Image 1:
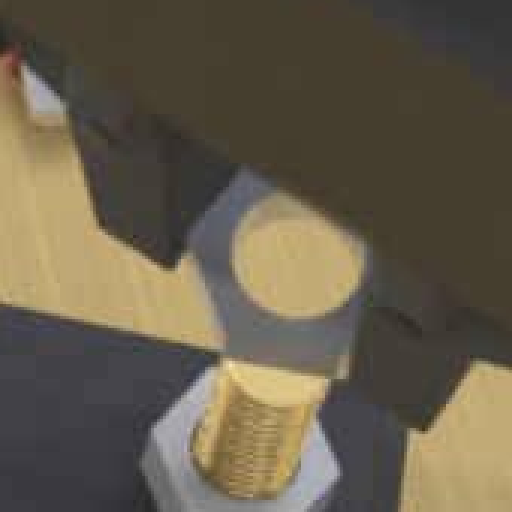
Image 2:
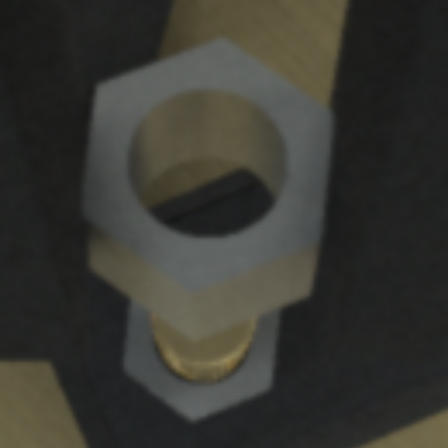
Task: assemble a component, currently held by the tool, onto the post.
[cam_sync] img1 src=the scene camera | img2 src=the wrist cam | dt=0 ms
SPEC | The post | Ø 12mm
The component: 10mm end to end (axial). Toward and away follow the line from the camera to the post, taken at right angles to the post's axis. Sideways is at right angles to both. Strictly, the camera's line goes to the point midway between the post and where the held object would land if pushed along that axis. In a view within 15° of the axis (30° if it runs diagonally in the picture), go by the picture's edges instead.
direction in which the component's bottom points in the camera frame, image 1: [0.16, 0.37, 0.92]
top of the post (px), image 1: (279, 357)
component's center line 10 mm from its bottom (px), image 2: (207, 164)
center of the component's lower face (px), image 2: (208, 224)
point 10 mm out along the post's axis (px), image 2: (205, 300)
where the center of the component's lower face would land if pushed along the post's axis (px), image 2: (205, 268)
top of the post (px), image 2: (204, 312)
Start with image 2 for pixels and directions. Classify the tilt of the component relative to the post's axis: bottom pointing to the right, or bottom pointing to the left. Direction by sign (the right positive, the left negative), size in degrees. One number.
+1
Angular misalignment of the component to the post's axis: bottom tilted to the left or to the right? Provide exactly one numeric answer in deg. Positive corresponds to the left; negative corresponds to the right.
-1
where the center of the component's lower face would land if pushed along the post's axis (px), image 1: (256, 388)
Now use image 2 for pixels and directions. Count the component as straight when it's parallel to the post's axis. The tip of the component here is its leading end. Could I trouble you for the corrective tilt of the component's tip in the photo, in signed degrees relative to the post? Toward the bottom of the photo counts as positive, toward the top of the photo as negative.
-17°
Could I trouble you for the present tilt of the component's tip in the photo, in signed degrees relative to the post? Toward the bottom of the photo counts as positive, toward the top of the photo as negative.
+17°
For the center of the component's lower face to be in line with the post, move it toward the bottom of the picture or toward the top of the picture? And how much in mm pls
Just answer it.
down, 4.7 mm
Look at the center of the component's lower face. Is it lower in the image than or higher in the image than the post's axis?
higher
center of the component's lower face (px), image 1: (294, 280)
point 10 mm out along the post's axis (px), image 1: (295, 315)
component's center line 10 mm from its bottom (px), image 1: (297, 254)
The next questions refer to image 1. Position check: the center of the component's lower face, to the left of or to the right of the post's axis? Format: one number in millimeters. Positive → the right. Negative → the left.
-1.2
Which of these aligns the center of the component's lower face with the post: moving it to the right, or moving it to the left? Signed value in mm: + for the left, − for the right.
-1.2
